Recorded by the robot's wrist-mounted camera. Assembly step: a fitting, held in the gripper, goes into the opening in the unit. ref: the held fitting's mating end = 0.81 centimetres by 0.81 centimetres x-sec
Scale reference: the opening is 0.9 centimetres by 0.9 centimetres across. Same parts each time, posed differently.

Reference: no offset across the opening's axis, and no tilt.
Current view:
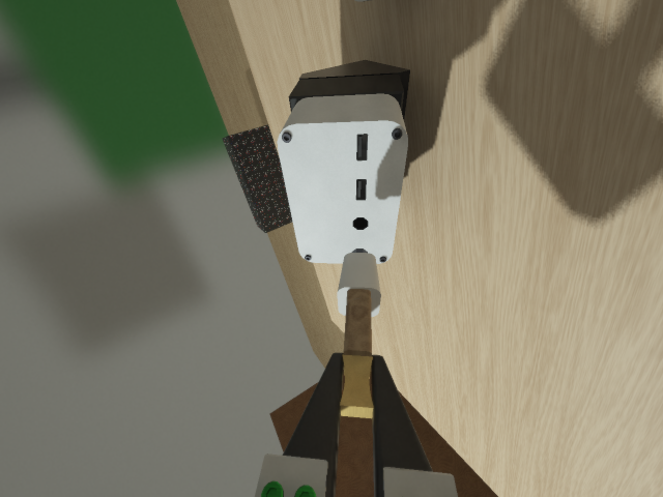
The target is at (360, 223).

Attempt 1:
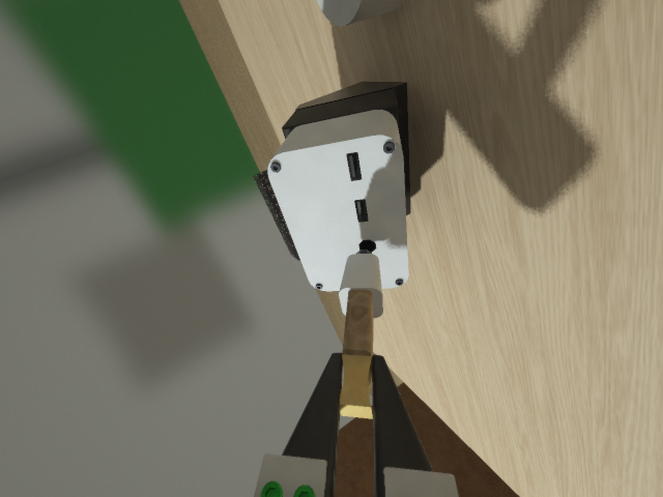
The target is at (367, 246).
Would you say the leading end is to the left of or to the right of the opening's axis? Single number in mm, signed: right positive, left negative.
-2

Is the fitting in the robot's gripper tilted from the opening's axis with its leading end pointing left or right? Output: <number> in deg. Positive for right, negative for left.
0

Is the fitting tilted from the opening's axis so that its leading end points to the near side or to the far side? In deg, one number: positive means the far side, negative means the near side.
-3

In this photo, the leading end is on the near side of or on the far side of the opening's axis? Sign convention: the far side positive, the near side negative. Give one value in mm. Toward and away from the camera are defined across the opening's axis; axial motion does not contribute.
0

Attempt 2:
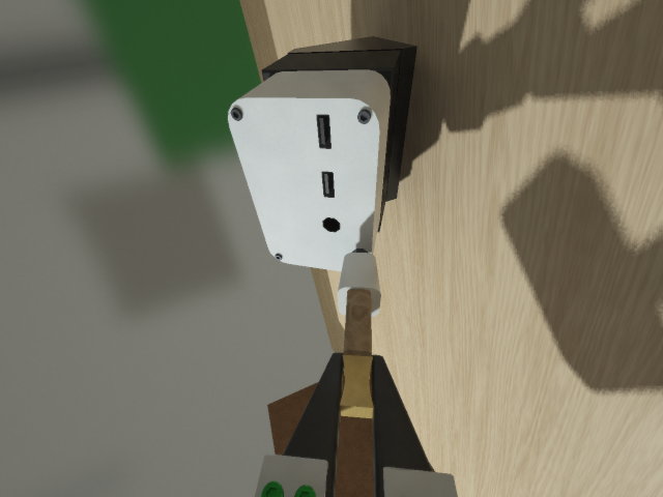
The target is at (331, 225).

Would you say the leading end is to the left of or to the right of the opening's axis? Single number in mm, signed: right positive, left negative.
18

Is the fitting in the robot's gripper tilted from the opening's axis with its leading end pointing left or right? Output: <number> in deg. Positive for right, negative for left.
-9

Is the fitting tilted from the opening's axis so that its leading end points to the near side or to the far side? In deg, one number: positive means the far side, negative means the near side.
2

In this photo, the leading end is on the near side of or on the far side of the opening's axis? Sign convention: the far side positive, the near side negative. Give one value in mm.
11

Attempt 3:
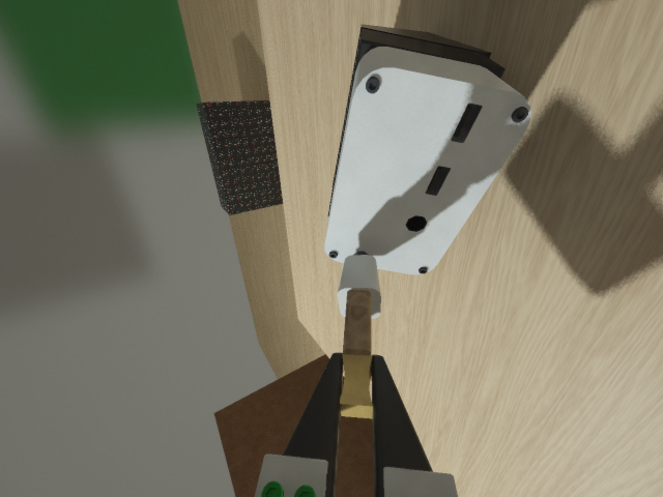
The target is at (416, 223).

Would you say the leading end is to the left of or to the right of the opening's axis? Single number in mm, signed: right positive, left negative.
-27

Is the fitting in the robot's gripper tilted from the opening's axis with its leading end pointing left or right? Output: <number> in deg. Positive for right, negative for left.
0

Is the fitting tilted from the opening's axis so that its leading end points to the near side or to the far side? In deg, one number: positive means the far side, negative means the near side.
2

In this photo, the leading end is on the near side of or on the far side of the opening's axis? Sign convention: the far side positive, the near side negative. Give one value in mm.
16

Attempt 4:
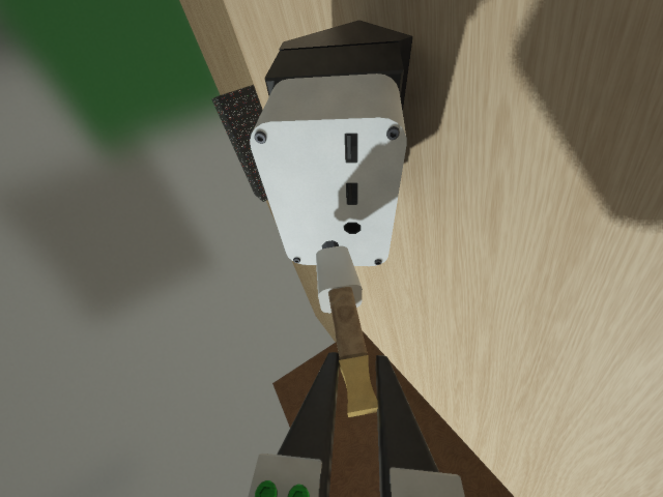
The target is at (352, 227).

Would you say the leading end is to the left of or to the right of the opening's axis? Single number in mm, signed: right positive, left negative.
-11

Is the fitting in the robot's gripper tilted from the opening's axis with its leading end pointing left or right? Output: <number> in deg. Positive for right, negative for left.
-14

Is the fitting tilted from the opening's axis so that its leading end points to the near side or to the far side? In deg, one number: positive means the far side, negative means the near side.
1

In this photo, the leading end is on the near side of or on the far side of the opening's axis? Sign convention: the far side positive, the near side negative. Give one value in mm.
2

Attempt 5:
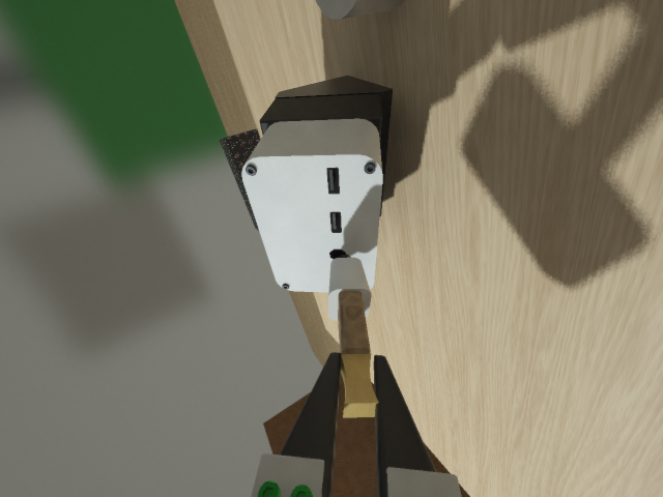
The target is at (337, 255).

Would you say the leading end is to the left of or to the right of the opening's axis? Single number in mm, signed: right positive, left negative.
4

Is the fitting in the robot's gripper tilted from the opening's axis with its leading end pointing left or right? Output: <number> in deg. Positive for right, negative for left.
-7

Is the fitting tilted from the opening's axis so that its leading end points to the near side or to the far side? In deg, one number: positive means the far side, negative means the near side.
5

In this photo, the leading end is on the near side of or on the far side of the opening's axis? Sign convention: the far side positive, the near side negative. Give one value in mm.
-1

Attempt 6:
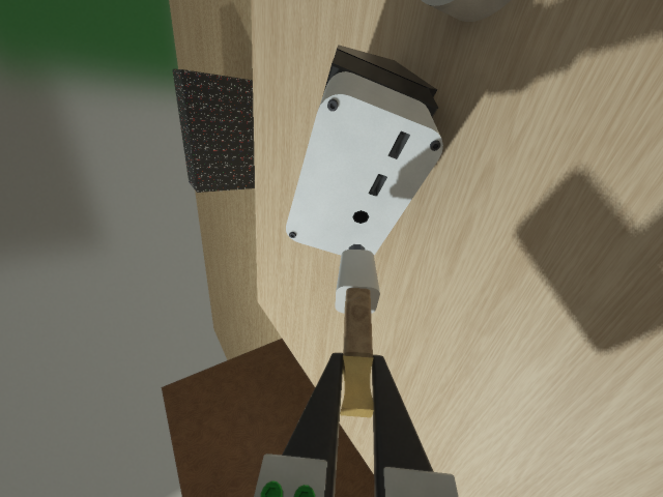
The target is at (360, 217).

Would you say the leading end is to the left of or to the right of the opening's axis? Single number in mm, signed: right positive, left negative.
-2

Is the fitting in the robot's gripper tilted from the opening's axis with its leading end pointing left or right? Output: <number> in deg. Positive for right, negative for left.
-1

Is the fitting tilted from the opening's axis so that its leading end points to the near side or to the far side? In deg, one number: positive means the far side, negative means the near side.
-3

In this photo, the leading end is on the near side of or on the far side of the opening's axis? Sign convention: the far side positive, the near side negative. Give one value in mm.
-1

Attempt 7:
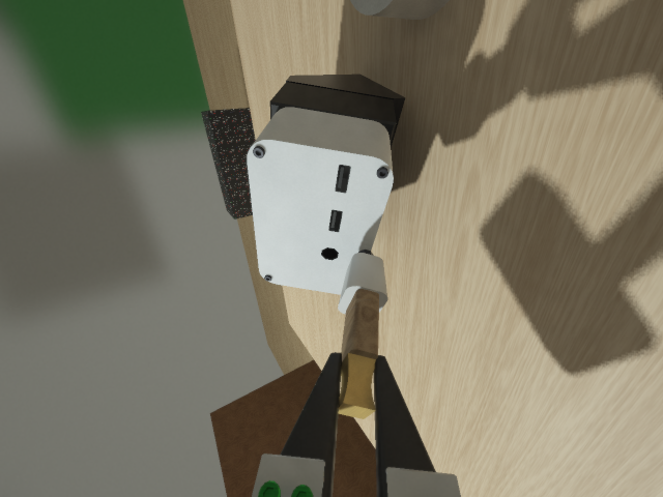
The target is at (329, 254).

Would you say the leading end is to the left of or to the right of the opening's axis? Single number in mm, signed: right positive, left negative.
18

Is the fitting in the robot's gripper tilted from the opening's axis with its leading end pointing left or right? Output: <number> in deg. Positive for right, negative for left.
2

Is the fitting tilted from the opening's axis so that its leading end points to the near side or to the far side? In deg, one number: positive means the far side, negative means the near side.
0

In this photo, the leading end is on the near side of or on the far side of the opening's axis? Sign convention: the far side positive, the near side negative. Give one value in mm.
-3
